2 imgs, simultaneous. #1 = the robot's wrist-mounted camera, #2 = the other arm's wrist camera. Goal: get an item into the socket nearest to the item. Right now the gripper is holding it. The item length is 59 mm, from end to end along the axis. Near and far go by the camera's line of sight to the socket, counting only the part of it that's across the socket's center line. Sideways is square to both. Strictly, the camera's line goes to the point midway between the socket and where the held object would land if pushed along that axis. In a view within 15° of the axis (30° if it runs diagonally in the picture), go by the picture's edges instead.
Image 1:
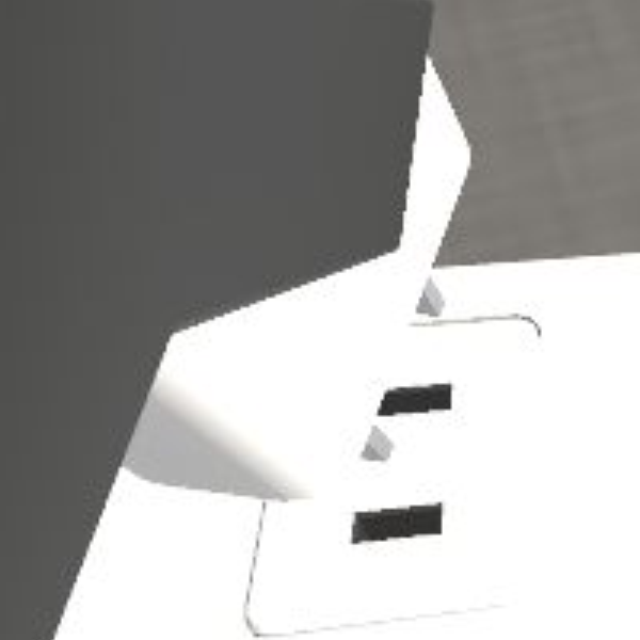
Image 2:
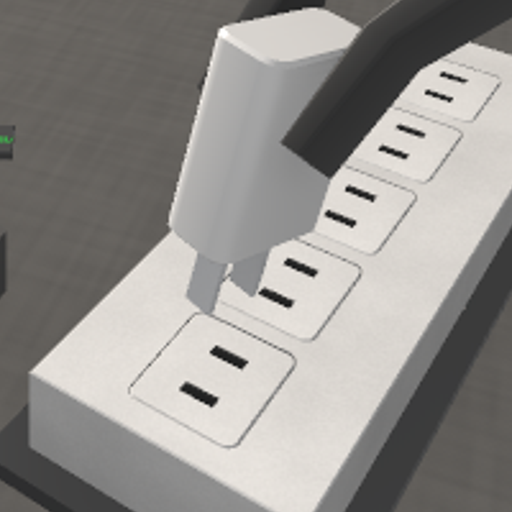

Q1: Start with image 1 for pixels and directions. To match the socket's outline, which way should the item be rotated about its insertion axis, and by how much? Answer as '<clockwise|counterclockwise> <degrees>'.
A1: counterclockwise 16
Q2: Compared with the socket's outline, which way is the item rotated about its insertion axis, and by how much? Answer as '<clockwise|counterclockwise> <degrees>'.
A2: clockwise 16
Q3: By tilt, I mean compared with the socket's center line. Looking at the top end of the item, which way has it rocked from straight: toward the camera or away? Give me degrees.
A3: Toward the camera, 6°
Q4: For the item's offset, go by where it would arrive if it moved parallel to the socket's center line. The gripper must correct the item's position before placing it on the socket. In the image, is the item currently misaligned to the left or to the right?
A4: To the right
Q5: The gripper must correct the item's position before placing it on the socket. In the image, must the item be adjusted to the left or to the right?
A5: To the left
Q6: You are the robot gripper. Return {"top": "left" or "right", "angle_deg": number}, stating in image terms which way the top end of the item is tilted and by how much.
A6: {"top": "left", "angle_deg": 7}
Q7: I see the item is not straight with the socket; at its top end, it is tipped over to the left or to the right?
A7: It is tipped to the left.
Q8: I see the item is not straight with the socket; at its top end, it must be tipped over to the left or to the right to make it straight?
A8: It must be tipped to the right.
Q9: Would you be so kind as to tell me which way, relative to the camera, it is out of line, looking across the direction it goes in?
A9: Toward the camera
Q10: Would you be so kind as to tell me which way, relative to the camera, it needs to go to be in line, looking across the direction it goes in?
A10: Away from the camera
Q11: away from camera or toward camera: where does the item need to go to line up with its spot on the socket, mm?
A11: away from camera, 2.5 mm
